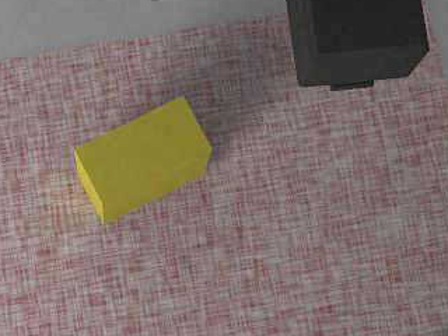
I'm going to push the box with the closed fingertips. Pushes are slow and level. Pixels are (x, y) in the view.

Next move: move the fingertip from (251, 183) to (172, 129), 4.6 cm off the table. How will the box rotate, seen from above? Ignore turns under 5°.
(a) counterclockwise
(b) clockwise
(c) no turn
a
